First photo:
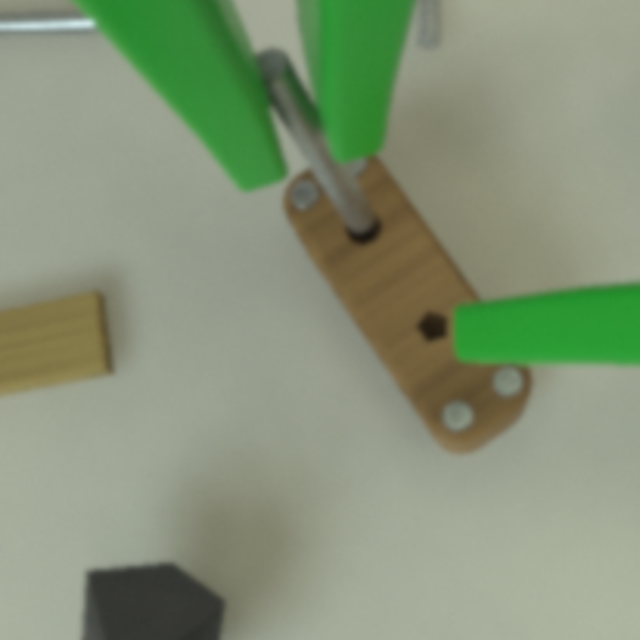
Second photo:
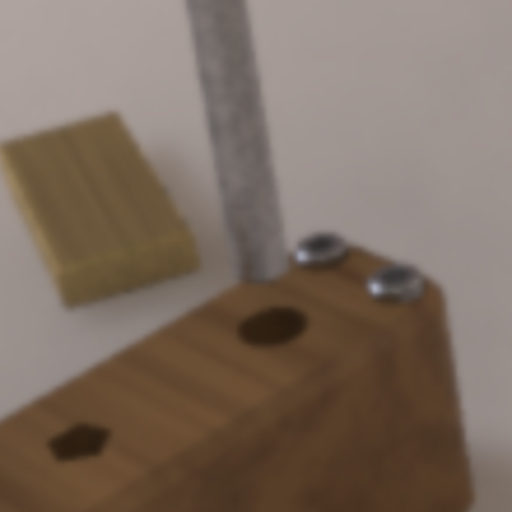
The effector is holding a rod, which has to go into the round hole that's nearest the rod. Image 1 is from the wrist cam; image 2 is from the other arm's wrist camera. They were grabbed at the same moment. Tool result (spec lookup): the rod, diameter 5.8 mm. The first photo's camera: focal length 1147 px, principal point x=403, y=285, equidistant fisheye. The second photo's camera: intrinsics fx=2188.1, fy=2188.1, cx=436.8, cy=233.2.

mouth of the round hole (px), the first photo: x=363, y=227
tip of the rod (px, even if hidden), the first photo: x=360, y=218
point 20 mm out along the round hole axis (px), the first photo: x=352, y=196
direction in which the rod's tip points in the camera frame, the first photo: [0.15, 0.25, 0.96]
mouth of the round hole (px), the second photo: x=273, y=326
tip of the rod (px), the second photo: x=262, y=272
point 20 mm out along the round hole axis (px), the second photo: x=240, y=155
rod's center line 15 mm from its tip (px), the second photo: x=239, y=136
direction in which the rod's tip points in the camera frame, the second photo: [0.12, 0.90, 0.41]
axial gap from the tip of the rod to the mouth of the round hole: 6 mm
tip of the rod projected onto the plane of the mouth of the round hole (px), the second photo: x=272, y=326
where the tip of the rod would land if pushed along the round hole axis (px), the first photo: x=363, y=227
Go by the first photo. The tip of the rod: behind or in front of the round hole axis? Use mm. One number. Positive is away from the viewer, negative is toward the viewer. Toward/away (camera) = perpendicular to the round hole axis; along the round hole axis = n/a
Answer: 0
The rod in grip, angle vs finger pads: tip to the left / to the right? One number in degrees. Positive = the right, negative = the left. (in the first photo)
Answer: 7.4
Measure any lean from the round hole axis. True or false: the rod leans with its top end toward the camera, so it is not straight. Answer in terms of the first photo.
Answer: False
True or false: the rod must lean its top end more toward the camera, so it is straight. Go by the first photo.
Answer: True
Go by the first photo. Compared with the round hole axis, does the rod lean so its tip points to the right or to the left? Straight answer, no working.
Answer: right
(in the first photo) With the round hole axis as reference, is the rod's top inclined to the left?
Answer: yes
